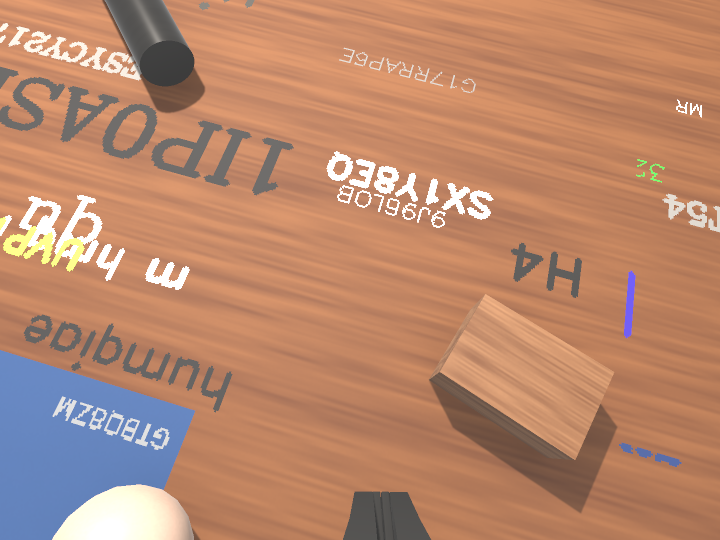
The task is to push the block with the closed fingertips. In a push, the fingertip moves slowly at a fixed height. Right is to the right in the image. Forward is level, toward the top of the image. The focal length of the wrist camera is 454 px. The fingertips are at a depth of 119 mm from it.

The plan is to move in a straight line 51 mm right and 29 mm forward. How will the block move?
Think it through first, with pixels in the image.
The push goes from (379, 506) to (555, 393).
In the image, it goes mostly right.
The center of mass is at (516, 376).
The push's line passes below the center of mass.
Pushing right, below the center of mass, turns it counterclockwise.
Answer: It slides, and turns counterclockwise by about 40° (seen from above).
